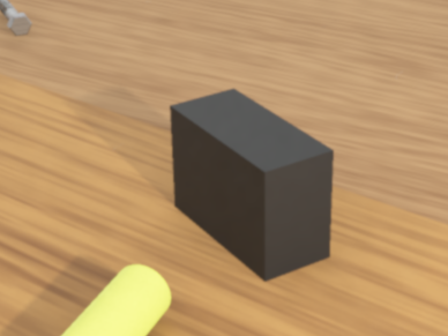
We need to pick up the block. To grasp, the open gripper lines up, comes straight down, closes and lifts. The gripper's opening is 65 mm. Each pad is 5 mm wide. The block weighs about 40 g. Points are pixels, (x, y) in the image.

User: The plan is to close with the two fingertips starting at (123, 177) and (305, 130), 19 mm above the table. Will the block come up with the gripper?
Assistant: Yes.
